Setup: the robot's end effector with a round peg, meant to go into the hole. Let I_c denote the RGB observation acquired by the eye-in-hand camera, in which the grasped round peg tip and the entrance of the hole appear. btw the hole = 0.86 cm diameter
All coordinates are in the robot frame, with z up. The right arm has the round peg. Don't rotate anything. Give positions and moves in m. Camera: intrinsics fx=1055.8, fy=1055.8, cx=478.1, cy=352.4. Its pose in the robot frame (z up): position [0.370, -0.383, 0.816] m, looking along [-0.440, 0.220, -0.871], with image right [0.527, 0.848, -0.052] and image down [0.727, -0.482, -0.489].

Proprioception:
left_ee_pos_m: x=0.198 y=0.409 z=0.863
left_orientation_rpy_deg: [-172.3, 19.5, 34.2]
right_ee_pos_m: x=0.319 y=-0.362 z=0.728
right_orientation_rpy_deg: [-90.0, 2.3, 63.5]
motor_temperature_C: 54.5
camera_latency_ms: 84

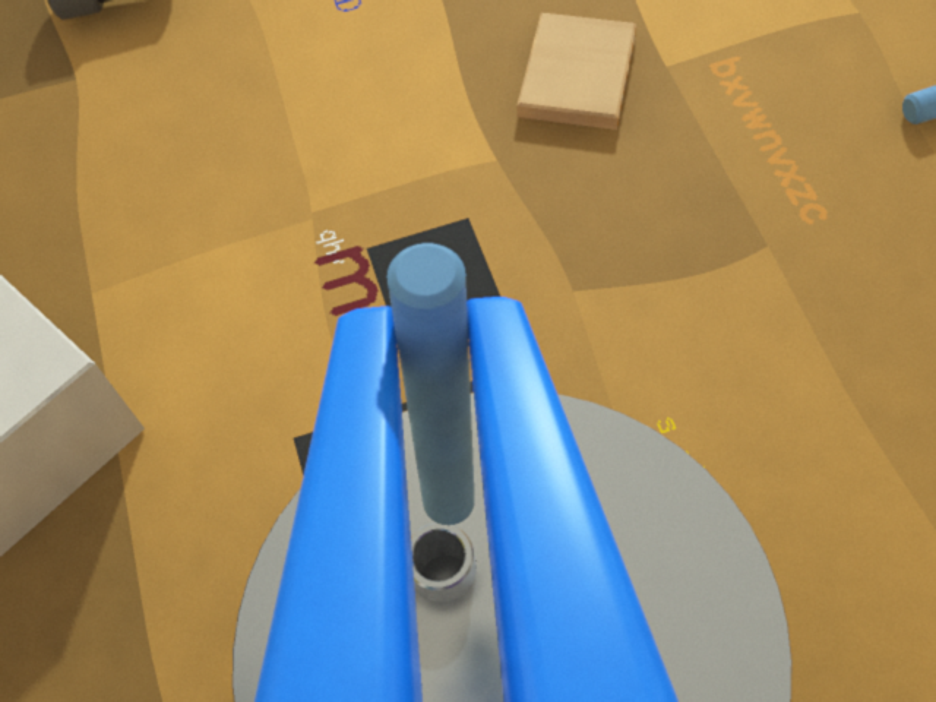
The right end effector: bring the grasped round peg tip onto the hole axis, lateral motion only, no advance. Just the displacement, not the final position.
x=-0.005 y=-0.002 z=0.000

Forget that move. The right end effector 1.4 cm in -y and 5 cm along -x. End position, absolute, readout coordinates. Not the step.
x=0.269 y=-0.376 z=0.728
